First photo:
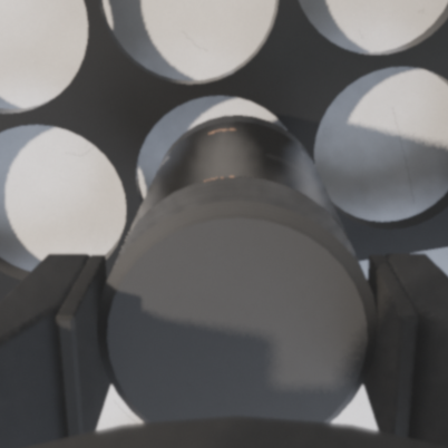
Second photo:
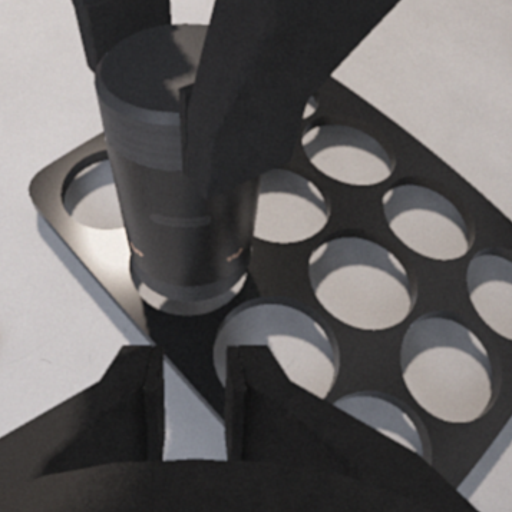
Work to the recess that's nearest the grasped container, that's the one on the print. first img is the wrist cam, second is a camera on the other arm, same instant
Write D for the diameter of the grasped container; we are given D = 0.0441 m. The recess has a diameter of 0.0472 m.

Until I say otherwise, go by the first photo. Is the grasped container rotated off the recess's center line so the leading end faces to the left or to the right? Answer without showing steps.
Right
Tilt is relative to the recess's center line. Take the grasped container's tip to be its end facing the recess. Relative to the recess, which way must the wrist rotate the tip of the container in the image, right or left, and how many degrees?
Left, 3 degrees
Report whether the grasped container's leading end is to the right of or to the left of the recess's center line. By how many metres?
0.0041 m right
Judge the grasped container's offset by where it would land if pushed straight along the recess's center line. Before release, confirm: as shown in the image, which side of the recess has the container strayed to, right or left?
Right
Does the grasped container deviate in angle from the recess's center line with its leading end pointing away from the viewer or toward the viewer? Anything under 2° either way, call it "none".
none
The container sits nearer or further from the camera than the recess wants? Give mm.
Further, 1.7 mm.
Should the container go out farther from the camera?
No
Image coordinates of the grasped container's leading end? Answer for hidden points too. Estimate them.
[237, 196]
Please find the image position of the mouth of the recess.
[219, 179]
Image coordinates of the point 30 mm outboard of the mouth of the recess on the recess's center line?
[223, 210]
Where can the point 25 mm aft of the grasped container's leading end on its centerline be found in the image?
[237, 225]
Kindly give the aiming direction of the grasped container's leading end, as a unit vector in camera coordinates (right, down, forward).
[0.00, -0.30, 0.95]
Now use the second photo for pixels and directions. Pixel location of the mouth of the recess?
[187, 261]
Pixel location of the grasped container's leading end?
[191, 252]
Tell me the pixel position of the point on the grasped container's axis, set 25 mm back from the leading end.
[189, 209]
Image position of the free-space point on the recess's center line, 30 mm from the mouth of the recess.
[187, 216]
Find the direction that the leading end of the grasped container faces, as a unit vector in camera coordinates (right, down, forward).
[0.02, 0.45, 0.89]
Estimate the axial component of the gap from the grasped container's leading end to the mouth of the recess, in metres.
0.0135
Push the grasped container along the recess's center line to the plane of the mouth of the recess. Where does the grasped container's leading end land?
[191, 270]
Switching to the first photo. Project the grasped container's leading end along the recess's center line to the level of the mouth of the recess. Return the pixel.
[234, 182]
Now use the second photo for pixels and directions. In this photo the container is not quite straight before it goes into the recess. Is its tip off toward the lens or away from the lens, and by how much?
Toward the lens, 3°
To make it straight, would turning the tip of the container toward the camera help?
No
